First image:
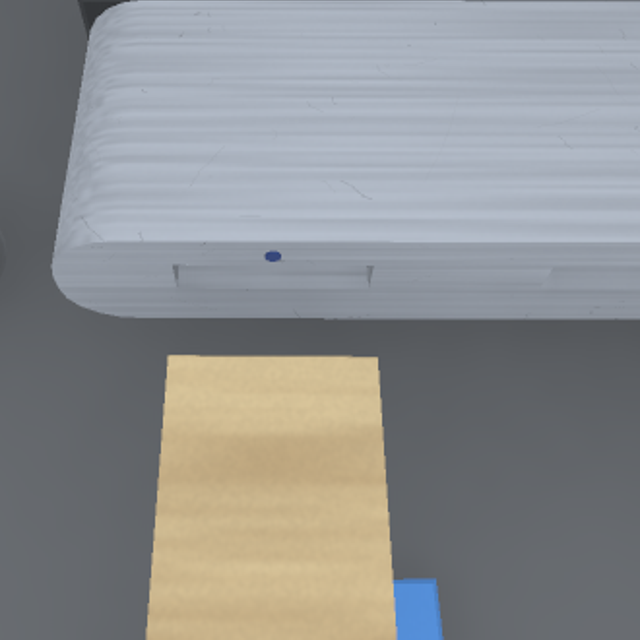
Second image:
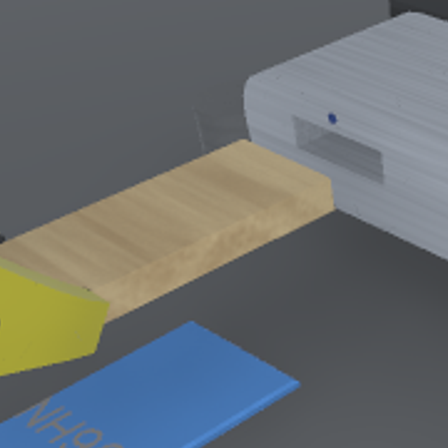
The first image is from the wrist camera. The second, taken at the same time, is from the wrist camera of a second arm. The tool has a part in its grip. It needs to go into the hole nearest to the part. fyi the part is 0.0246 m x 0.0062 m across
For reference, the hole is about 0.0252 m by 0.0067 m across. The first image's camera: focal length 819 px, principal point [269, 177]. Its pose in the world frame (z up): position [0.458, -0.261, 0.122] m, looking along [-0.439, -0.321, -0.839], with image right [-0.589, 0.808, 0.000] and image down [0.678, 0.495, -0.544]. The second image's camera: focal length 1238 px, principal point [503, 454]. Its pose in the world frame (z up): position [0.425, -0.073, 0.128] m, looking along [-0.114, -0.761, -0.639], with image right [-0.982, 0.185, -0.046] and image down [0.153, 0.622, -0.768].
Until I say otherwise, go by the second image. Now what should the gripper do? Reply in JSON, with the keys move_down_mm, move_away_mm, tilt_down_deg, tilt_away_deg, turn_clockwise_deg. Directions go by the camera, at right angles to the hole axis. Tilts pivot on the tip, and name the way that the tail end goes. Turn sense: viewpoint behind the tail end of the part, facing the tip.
{"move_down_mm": -0.1, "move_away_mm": -0.1, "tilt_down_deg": 0, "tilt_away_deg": 0, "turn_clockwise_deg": 0}
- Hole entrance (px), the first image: [272, 277]
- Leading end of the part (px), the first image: [272, 364]
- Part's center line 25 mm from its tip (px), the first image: [271, 595]
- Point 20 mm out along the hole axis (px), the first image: [272, 434]
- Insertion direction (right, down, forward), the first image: [0.00, -0.84, 0.54]
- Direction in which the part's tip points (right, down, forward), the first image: [0.01, -0.84, 0.55]
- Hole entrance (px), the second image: [337, 149]
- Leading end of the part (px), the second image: [288, 173]
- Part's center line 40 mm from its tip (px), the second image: [96, 261]
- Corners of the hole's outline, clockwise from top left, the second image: [291, 114], [381, 151], [385, 186], [297, 147]
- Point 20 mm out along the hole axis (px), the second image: [251, 189]
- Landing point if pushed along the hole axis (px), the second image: [337, 150]
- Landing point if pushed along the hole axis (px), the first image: [272, 277]
